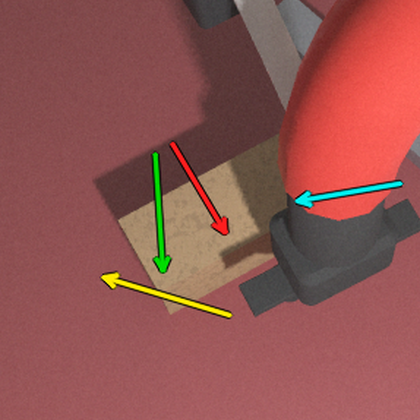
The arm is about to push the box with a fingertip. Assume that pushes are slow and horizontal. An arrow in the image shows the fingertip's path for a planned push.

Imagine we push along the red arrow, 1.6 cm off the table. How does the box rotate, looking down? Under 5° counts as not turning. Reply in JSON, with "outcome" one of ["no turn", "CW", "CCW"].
{"outcome": "no turn"}
